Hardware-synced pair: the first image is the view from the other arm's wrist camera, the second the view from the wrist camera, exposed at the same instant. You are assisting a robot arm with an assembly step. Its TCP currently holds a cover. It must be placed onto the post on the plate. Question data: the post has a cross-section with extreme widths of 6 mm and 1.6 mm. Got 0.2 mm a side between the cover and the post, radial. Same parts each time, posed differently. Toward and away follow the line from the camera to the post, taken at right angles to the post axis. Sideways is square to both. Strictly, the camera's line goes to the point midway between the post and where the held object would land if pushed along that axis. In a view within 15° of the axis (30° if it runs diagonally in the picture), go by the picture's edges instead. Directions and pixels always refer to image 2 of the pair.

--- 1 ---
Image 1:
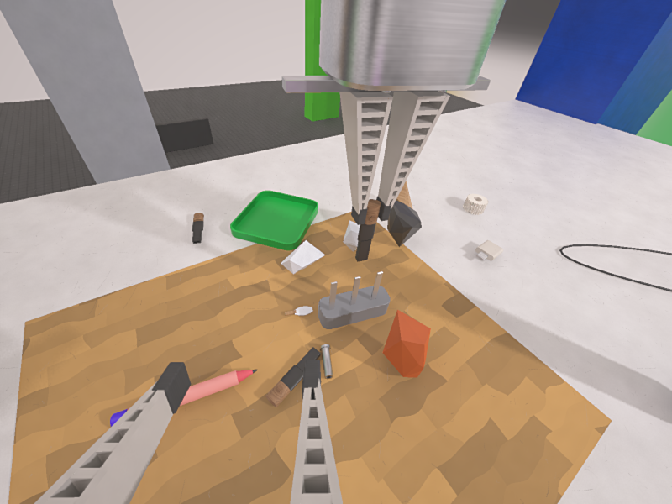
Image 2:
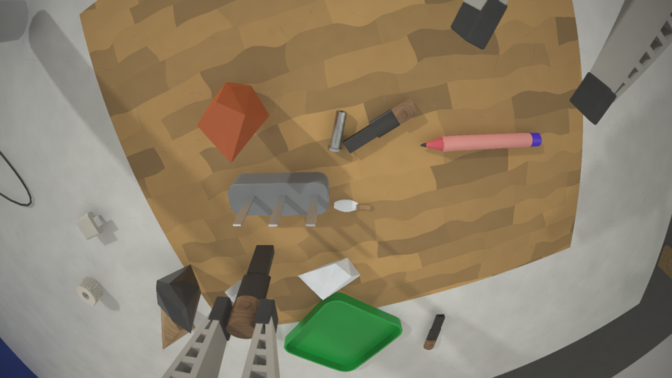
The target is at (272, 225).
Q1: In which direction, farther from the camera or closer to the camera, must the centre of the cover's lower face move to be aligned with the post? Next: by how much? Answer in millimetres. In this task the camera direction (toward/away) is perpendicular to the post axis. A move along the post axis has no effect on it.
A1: 0 mm
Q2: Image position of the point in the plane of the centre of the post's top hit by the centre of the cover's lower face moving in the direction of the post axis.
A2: (272, 225)

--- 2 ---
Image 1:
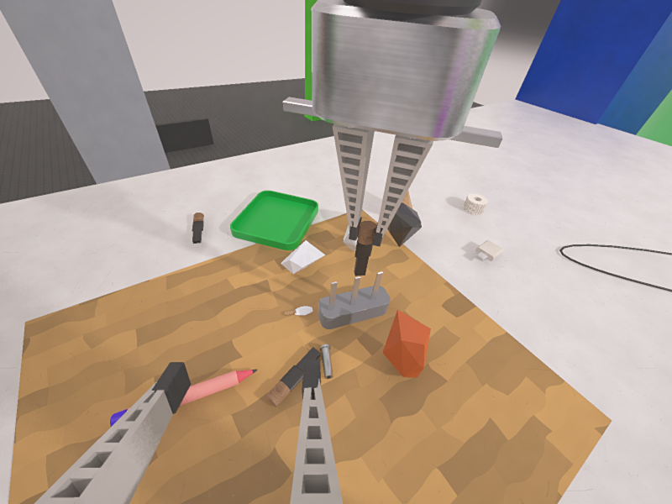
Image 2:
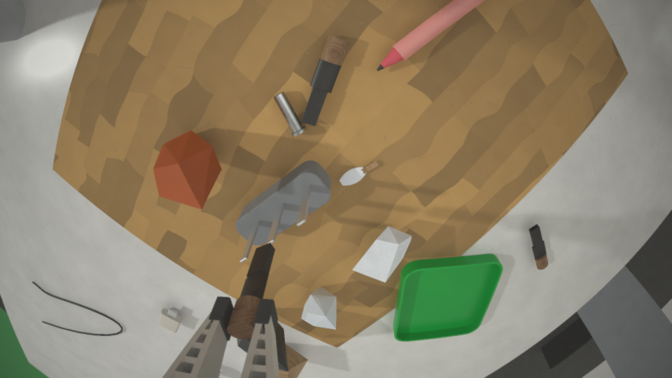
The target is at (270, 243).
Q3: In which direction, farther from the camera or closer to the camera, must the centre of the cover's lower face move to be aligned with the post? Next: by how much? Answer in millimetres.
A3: farther, 1 mm
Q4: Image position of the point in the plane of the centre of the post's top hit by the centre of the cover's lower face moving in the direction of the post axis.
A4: (267, 241)

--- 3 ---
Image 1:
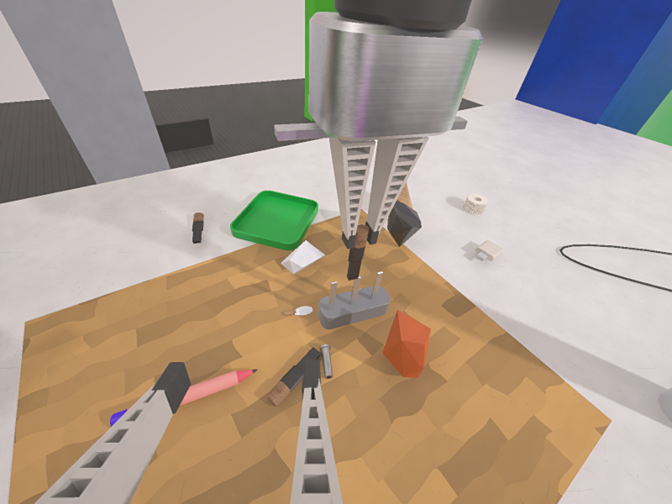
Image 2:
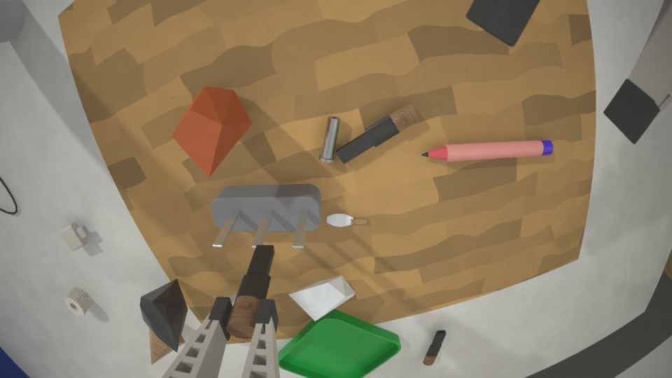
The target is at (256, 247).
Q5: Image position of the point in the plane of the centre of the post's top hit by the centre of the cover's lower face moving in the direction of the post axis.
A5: (265, 248)

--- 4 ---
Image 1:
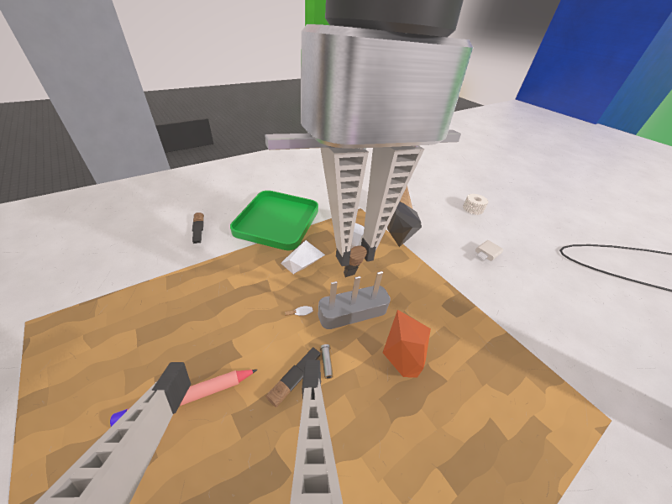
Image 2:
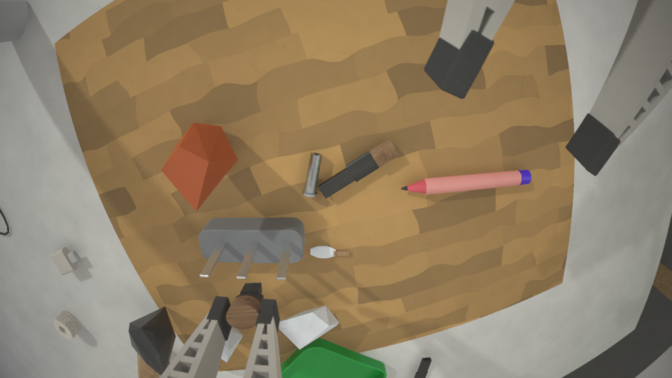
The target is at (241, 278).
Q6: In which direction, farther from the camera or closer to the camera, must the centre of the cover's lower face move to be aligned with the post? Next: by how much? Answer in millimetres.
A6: closer, 2 mm
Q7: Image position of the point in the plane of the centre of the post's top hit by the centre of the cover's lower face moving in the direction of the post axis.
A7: (254, 285)

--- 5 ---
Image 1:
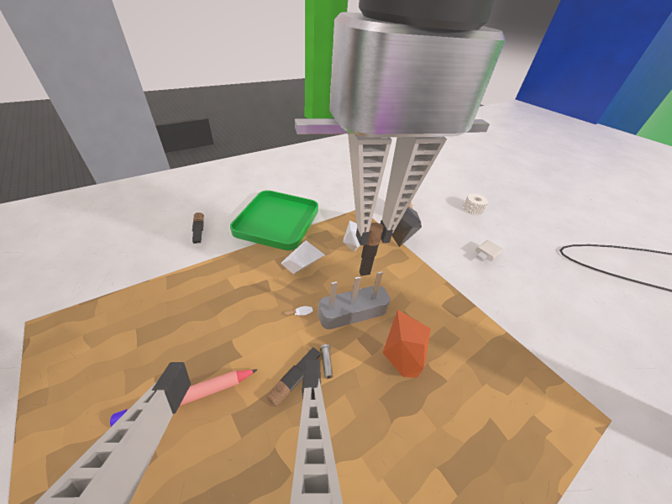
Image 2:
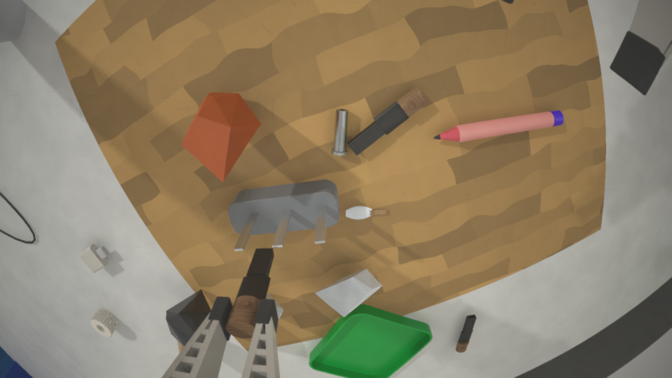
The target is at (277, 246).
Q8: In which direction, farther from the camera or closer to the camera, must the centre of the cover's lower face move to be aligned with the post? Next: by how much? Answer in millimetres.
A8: closer, 5 mm
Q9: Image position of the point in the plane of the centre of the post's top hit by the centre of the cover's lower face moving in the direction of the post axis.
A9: (265, 250)
